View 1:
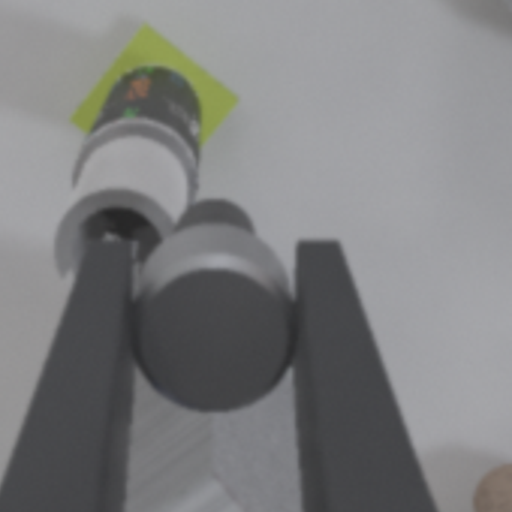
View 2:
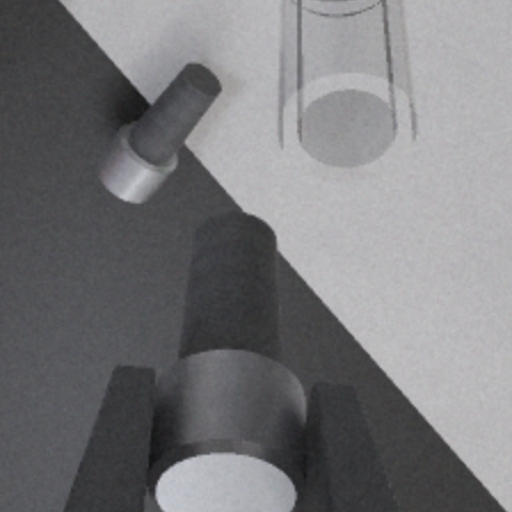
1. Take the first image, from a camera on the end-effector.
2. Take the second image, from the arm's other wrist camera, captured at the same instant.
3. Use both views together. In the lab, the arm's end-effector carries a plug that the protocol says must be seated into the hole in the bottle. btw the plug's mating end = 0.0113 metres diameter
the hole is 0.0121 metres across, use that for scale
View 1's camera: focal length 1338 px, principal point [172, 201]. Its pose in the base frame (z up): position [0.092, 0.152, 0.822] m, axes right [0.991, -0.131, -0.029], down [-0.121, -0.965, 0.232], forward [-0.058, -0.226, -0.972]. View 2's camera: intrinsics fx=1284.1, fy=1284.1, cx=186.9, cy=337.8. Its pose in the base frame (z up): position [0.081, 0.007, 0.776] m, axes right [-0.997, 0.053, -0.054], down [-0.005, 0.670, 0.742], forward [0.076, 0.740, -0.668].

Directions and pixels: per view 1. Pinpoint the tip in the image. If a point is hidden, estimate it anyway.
[214, 238]
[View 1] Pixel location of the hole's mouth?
[117, 250]
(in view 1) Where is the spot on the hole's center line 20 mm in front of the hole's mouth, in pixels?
[106, 296]
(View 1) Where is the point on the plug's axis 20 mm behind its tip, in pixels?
[214, 287]
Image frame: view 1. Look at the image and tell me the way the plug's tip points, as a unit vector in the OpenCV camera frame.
[0.03, -0.23, 0.97]
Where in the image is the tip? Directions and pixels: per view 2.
[234, 242]
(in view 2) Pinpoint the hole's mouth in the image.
[347, 129]
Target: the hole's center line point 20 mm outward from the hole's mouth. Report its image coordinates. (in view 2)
[352, 243]
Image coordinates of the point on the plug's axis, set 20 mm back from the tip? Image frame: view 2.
[230, 372]
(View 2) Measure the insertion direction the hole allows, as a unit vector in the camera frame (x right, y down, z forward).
[0.05, -0.74, 0.67]
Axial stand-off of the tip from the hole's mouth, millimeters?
15.5 mm
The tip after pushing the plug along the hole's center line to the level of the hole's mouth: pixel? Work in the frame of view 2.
[238, 157]
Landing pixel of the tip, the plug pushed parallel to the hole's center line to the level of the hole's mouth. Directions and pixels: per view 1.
[214, 207]
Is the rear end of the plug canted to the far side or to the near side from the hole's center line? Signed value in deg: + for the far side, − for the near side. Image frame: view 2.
0
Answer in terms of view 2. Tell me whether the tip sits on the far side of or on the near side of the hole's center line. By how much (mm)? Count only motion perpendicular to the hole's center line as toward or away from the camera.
4.1 mm to the far side
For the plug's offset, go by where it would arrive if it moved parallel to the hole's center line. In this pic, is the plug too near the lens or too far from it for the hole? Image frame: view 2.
Too far
